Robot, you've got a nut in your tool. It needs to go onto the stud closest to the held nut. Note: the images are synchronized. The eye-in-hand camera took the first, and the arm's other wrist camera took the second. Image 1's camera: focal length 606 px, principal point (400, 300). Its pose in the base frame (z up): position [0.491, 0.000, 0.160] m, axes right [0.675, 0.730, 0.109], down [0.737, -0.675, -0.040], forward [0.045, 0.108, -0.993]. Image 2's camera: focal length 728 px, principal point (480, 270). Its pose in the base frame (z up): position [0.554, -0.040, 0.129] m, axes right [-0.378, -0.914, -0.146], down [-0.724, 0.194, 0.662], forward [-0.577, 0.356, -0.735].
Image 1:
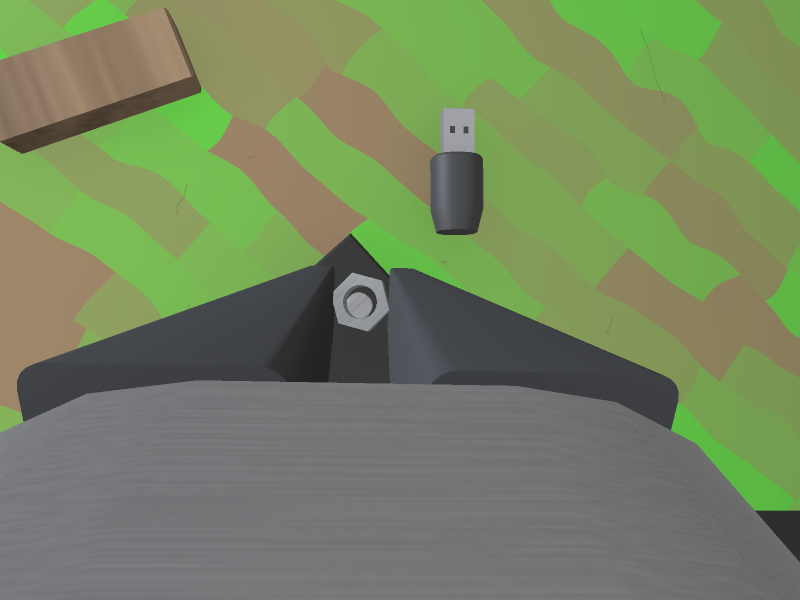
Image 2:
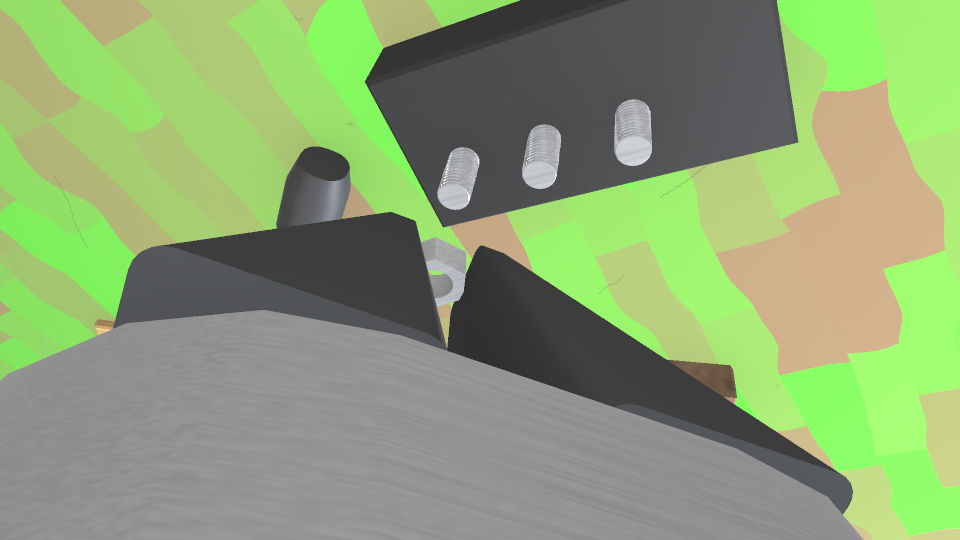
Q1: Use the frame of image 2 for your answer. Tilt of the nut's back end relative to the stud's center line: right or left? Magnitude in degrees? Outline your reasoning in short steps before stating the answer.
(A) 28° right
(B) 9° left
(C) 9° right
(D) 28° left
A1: Leading end at (434, 261)
10 mm back along its center line: (431, 308)
If it were straight, that would be at (421, 305)
The difference has a component of 10.5 px right
At about 6.77 px/mm, that's 10.5 / 6.77 = 1.6 mm
Its back end leans asin(1.6 / 10) = 9° that way, so its leading end points left
=> C
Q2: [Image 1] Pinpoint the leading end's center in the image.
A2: (362, 302)
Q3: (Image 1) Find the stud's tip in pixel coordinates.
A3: (359, 305)
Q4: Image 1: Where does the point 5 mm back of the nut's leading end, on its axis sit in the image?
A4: (360, 301)
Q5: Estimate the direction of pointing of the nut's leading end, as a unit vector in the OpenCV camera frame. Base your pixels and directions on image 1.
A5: [0.05, 0.04, 1.00]
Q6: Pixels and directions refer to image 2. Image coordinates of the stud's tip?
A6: (453, 197)
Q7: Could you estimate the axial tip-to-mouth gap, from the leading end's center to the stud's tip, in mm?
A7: 17.2
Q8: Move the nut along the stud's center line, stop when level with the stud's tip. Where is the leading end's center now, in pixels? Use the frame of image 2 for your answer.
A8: (453, 197)
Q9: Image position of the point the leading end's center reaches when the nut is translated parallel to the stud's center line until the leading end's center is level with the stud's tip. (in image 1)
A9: (359, 305)
